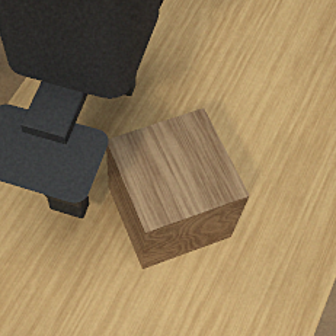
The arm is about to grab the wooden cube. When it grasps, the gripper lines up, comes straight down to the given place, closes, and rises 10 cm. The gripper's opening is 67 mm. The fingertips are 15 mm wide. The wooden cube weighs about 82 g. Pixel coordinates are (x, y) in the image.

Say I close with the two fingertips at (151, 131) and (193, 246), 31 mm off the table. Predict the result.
It's held firmly, and lifts cleanly.
